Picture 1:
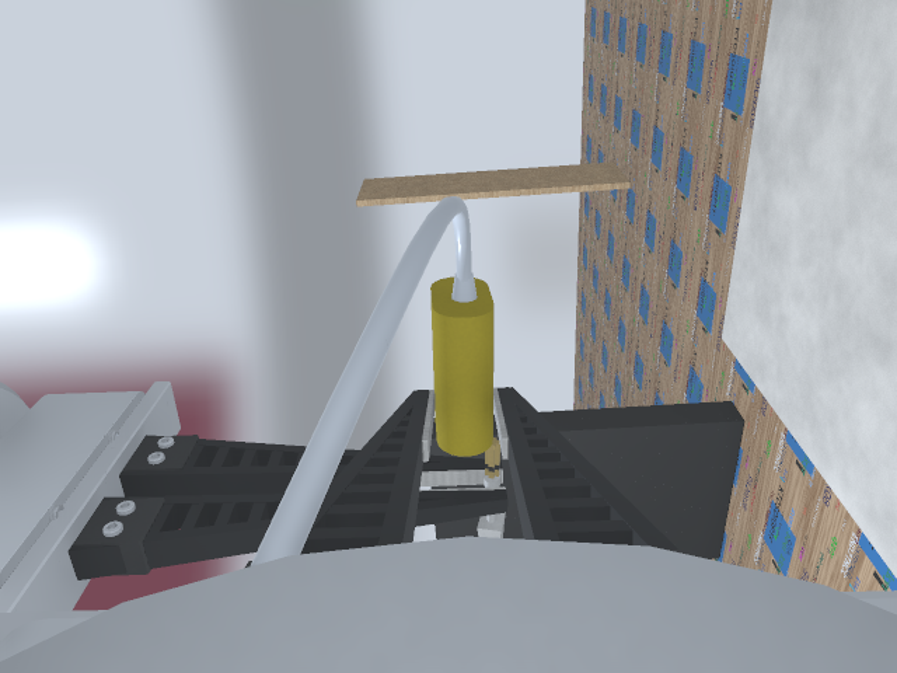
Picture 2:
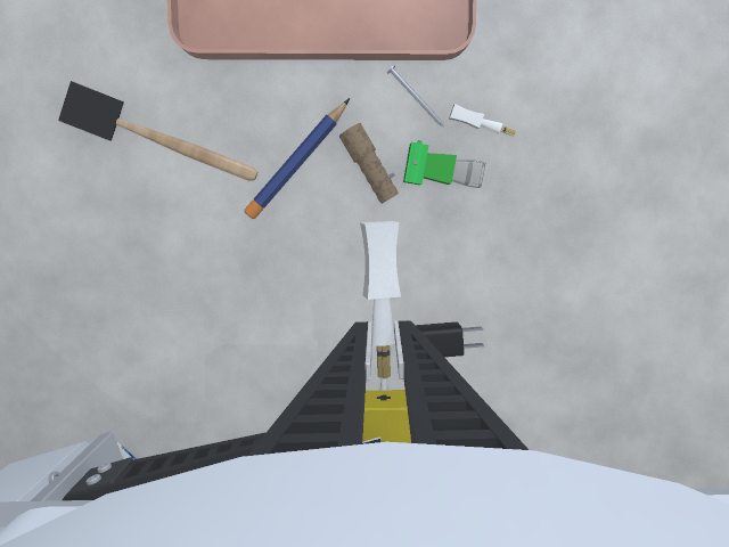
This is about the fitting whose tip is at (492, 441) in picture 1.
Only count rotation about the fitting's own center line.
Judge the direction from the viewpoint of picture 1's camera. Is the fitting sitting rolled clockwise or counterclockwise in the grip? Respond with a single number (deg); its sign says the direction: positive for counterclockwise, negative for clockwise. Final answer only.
-15
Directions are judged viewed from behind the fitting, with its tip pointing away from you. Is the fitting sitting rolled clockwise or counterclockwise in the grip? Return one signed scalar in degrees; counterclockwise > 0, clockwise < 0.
15
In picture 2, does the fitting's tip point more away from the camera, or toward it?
away
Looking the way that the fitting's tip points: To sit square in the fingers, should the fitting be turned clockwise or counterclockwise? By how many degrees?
clockwise, 15°
